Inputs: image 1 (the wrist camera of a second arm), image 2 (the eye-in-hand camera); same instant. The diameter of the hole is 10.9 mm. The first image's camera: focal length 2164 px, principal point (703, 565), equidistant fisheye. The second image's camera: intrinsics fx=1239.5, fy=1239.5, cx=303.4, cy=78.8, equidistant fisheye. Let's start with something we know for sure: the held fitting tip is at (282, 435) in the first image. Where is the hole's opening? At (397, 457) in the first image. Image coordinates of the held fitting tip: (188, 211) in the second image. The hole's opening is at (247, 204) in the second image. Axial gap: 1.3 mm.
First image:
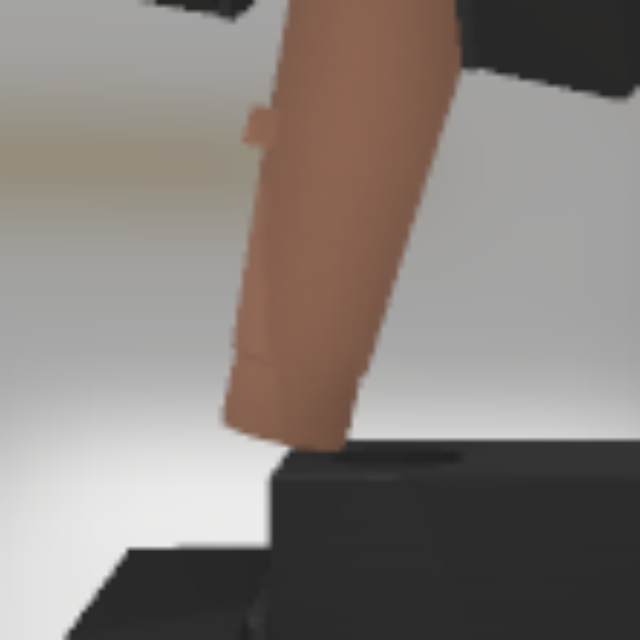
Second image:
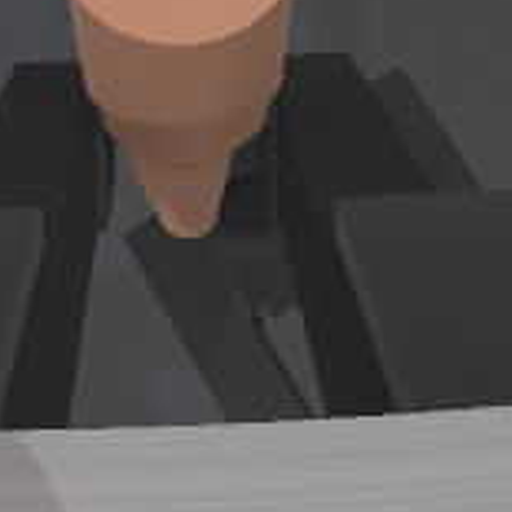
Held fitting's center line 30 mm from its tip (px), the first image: (366, 75)
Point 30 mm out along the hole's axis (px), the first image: (397, 79)
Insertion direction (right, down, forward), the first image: [-0.01, 0.98, 0.19]
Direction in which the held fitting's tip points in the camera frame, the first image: [-0.24, 0.96, 0.16]
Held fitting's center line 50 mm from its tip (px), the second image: (183, 91)
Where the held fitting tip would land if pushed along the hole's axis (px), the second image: (189, 212)
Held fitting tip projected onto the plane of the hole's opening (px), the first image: (282, 450)

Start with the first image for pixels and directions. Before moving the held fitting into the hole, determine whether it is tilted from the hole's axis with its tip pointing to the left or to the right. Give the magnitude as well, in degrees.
Left, 13°

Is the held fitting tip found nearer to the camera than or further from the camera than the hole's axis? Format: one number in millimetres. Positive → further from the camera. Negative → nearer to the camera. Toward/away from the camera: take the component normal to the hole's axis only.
4.9

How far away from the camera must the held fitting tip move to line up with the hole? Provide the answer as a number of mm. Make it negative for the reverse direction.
-4.9
